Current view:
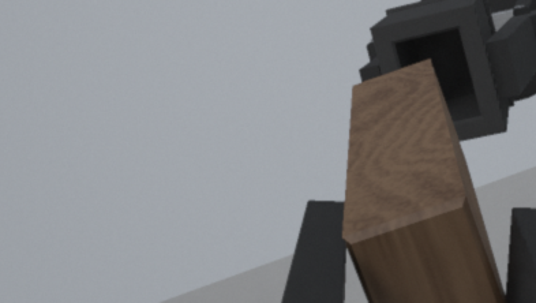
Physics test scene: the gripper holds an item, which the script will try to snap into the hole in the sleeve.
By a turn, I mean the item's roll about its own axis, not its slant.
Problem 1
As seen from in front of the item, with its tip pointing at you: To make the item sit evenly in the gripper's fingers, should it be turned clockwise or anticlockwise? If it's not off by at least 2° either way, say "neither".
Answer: Anticlockwise
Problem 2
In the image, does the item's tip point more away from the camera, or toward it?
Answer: Away
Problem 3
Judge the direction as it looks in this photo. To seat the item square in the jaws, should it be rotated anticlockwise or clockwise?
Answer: Clockwise
